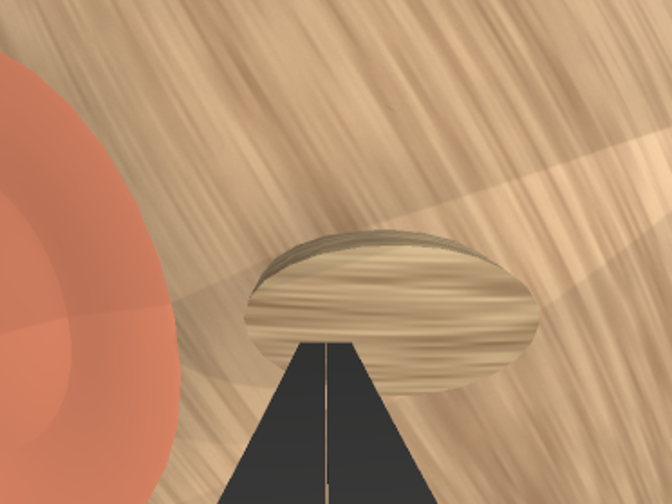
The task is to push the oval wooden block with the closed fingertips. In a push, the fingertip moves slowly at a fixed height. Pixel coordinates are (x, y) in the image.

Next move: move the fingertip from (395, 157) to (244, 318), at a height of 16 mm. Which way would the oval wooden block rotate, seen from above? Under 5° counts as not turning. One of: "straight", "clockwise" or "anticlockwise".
anticlockwise
